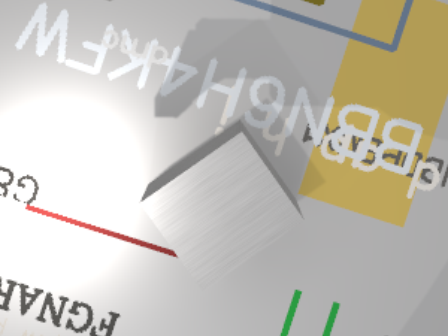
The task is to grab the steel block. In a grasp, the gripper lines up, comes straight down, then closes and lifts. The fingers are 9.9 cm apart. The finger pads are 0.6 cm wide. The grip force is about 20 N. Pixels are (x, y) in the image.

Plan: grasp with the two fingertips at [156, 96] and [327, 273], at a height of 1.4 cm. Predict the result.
It's held firmly, and lifts cleanly.
